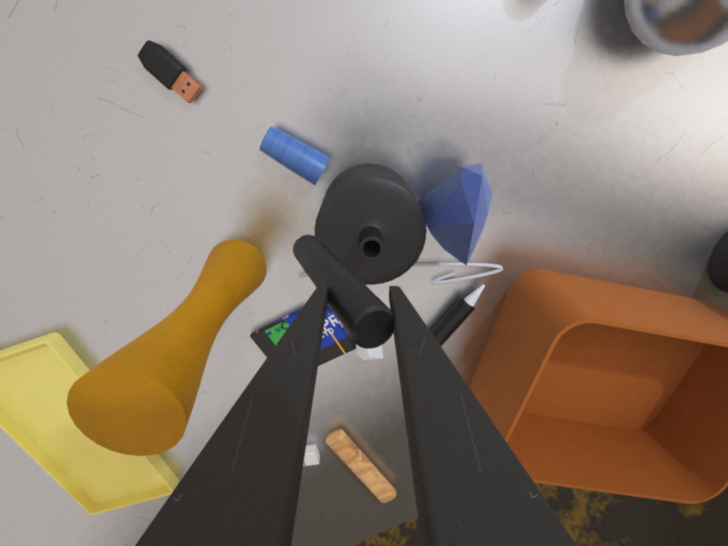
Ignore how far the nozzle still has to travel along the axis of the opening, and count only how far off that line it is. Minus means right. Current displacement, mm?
36 mm
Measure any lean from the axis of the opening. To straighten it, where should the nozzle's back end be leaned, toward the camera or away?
It should be leaned away from the camera.
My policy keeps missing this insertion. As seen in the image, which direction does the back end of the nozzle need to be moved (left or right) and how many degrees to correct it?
Left, 20 degrees
